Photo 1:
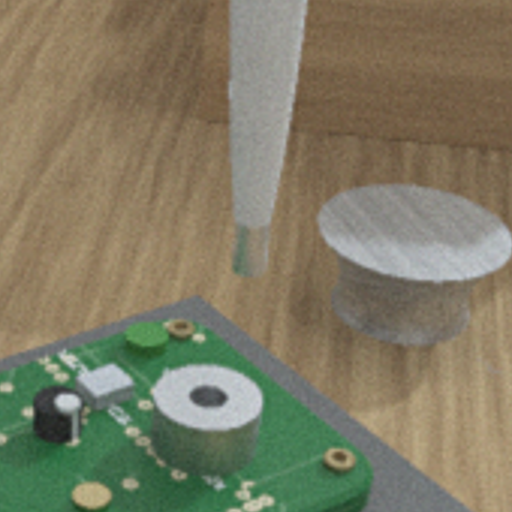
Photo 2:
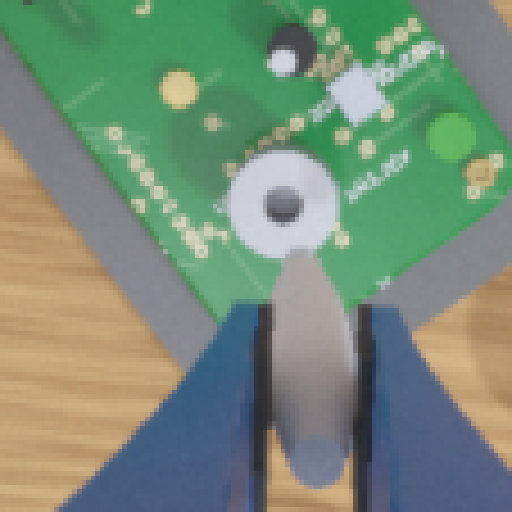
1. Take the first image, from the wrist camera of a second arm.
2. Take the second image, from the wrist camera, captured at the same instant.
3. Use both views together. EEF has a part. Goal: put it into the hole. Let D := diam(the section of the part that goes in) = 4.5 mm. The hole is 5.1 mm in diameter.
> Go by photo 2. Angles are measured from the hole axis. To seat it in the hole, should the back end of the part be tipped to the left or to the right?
left

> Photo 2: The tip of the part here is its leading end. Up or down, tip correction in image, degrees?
Up 2°

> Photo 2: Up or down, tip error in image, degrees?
Down 2°

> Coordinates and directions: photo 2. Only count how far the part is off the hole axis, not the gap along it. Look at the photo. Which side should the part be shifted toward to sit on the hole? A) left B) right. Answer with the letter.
A

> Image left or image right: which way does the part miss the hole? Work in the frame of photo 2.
Image right

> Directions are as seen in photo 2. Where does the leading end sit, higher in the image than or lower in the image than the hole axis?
Lower

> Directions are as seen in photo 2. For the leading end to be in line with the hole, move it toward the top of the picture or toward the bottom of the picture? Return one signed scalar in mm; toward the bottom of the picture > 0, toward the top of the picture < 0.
-3.6
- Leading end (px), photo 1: [248, 269]
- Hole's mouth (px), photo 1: [208, 396]
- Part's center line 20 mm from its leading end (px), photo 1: [259, 122]
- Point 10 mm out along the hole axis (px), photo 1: [215, 333]
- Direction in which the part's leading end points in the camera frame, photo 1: [-0.01, 0.83, 0.55]
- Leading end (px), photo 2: [301, 263]
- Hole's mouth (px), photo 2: [282, 205]
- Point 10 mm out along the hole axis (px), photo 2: [280, 220]
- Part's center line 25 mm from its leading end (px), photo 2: [304, 308]
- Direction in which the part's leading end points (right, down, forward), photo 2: [-0.10, -0.17, 0.98]
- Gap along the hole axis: 18.3 mm
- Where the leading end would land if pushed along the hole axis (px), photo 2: [303, 232]
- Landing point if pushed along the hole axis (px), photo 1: [234, 386]
